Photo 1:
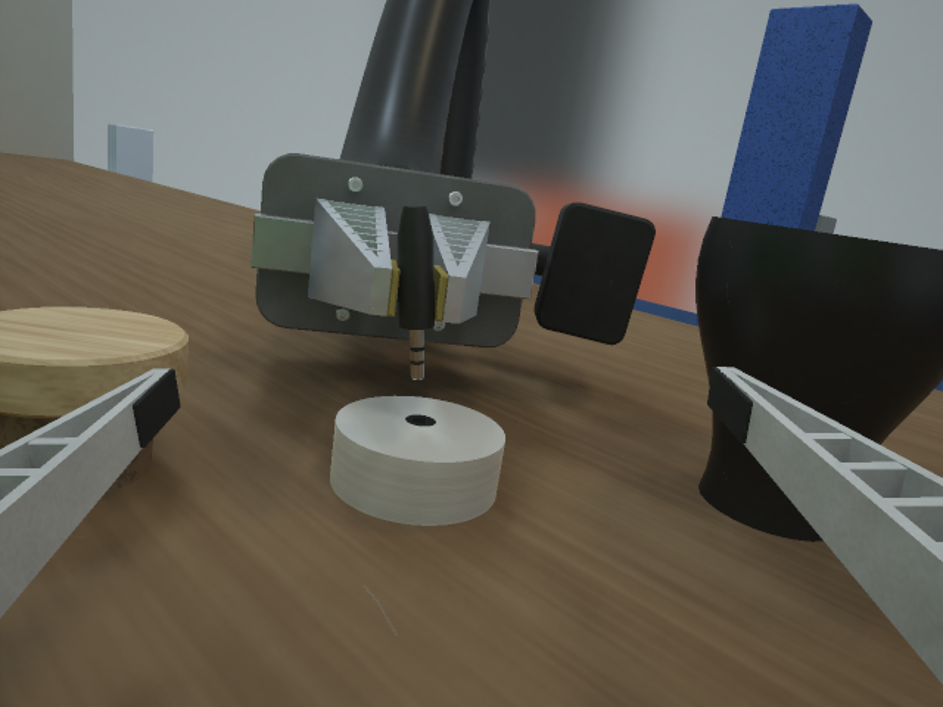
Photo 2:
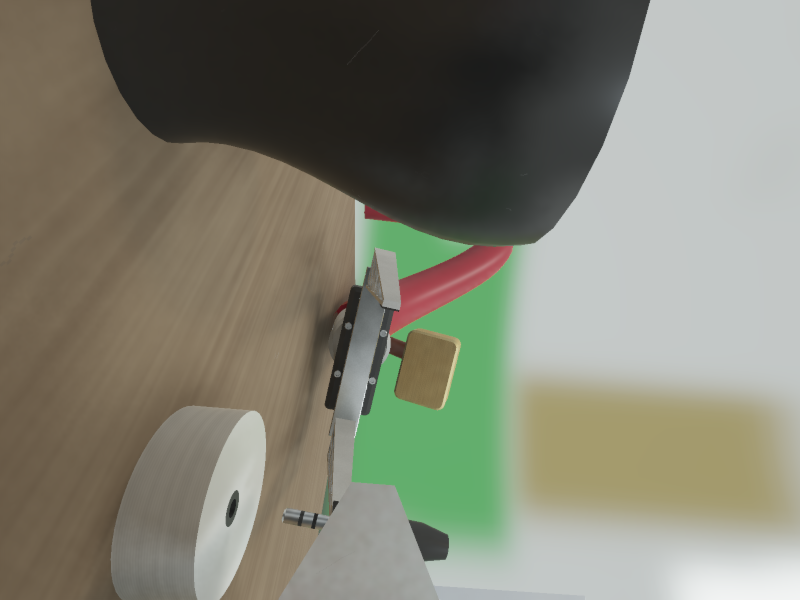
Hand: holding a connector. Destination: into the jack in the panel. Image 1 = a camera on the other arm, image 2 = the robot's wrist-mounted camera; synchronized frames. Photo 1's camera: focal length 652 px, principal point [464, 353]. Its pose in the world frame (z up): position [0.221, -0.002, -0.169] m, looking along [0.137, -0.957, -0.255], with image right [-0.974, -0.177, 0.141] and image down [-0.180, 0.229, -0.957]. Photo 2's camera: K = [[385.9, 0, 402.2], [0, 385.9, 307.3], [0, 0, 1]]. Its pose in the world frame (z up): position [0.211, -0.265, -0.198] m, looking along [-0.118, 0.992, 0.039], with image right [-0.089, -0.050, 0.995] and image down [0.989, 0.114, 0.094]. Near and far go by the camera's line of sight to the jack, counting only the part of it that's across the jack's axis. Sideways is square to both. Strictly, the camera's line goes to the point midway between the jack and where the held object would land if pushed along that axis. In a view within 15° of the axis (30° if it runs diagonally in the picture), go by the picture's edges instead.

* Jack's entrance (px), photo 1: [420, 420]
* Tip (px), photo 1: [417, 378]
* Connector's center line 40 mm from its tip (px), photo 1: [415, 220]
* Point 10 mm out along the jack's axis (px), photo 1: [425, 385]
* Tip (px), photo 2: [283, 514]
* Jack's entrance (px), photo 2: [232, 508]
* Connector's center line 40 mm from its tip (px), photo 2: [434, 544]
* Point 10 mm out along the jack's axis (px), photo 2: [272, 511]
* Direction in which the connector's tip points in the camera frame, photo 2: [-0.97, -0.23, -0.06]
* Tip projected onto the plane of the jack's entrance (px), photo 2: [235, 511]
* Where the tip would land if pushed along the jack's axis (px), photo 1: [411, 422]

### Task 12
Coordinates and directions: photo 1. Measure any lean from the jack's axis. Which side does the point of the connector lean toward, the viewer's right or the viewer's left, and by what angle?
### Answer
The viewer's right, 8°

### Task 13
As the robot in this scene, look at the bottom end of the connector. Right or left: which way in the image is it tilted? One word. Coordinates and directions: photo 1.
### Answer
right

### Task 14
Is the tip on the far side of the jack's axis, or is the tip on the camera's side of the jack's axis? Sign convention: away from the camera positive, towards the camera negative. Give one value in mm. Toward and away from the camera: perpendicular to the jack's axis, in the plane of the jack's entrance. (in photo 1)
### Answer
-2.2

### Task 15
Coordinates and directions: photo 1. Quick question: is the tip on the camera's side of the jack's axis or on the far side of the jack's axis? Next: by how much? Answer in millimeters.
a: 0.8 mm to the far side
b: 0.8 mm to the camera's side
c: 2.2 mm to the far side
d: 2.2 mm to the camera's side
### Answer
d

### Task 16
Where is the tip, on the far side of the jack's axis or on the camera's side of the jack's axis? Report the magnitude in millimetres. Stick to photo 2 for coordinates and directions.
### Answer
Far side, 3.1 mm
